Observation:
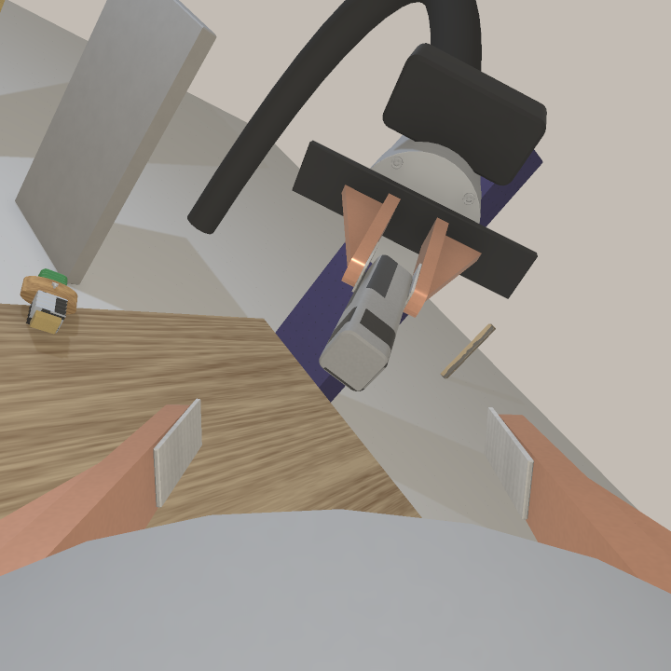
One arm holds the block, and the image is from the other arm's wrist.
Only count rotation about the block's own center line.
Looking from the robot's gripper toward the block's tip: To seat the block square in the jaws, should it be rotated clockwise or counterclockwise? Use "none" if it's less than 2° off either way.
clockwise
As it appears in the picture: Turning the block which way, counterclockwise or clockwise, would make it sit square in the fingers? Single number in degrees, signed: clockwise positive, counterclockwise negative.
-12
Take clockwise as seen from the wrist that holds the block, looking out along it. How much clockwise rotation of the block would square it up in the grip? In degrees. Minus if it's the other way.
12
